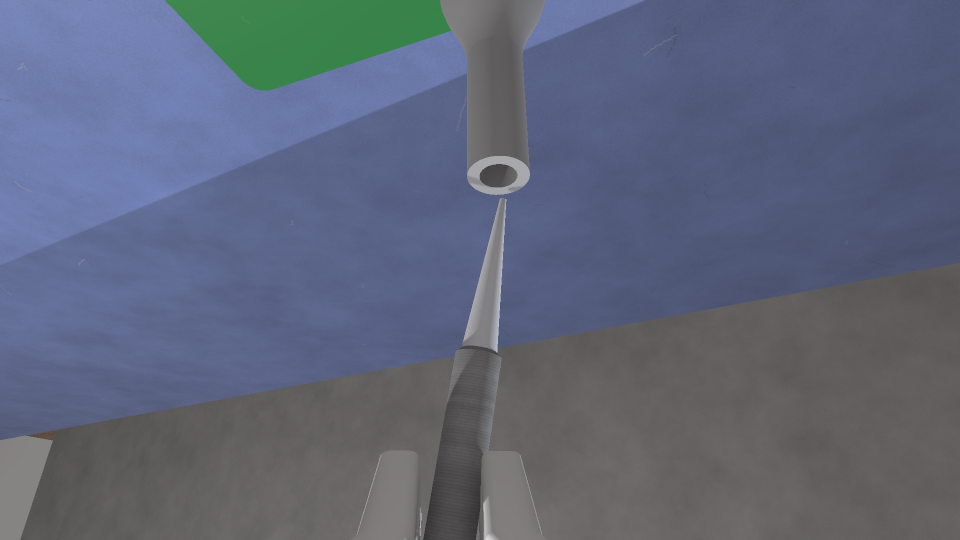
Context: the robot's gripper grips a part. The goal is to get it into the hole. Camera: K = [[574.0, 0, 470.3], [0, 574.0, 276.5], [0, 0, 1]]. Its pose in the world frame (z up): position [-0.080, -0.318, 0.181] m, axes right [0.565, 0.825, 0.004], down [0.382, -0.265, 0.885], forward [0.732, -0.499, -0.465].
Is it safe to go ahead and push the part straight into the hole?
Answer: No. Swing the part's back end 10° right and 6° towards the camera, pivoting on its leading end. Move the part 0.9 mm left and 5.1 mm towards the camera. Then slide it straight in.
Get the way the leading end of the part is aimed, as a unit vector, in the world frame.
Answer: [0.00, 0.19, -0.98]
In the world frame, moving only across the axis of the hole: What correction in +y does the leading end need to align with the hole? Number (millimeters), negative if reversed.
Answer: 1.9
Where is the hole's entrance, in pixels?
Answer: (498, 176)
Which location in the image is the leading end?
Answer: (503, 199)
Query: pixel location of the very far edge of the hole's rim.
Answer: (498, 187)
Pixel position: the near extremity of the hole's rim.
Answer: (497, 164)
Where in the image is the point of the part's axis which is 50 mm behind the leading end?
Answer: (467, 424)
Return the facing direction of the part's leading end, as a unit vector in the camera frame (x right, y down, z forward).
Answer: [0.16, -0.92, 0.36]
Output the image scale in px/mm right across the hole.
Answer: 4.6
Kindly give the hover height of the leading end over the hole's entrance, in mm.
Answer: 2.7 mm
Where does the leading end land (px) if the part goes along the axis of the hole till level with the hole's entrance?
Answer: (502, 189)
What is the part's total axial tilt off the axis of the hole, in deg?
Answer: 11°
